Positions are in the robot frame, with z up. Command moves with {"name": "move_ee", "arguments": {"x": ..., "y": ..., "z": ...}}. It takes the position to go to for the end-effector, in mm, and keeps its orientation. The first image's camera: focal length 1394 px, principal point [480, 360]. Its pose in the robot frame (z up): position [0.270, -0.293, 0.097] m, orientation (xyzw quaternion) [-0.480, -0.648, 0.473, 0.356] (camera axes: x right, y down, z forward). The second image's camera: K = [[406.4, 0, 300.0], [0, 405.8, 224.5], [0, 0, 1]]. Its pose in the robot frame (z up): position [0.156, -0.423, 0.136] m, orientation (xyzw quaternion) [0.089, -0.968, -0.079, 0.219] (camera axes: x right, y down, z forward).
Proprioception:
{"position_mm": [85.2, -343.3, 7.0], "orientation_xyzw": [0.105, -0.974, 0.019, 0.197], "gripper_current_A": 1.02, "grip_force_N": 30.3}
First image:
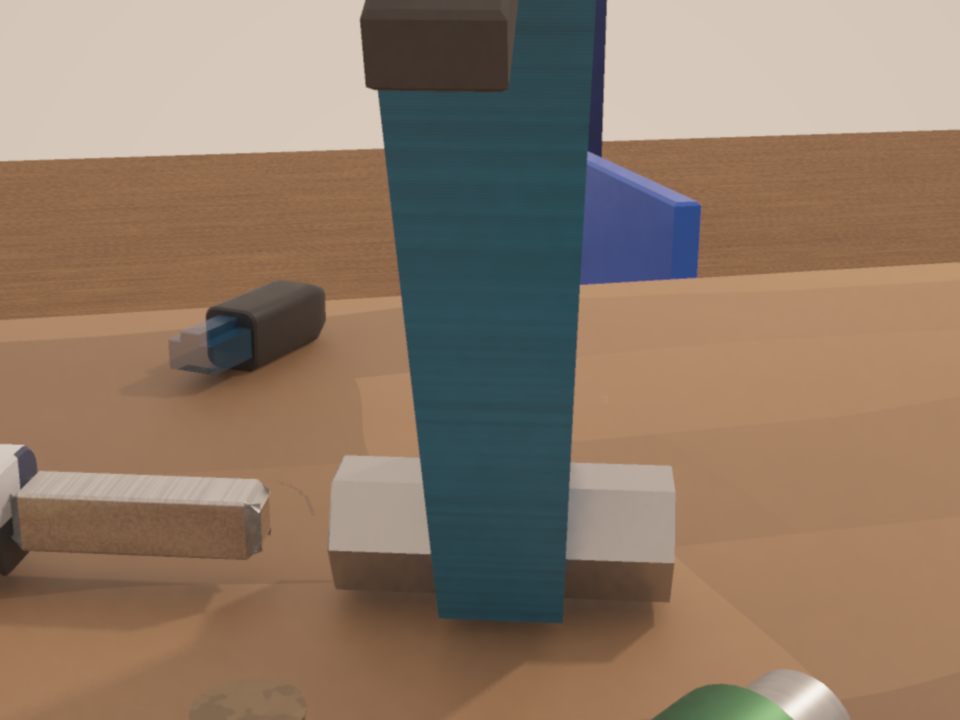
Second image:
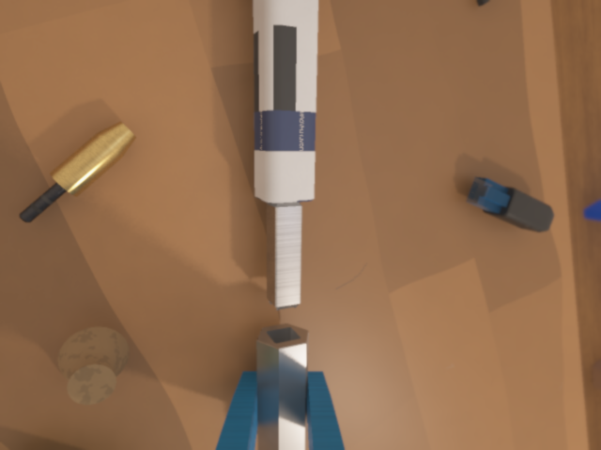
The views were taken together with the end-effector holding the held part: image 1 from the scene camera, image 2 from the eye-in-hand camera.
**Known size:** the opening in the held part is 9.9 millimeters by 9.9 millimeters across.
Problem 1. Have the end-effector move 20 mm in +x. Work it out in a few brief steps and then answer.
Now at [85.2, -343.3, 7.0]
Move by [20.0, 0.0, 0.0]
x: 85.2 + 20.0 = 105.2
y: -343.3 + 0.0 = -343.3
z: 7.0 + 0.0 = 7.0
Answer: {"name": "move_ee", "arguments": {"x": 105.2, "y": -343.3, "z": 7.0}}
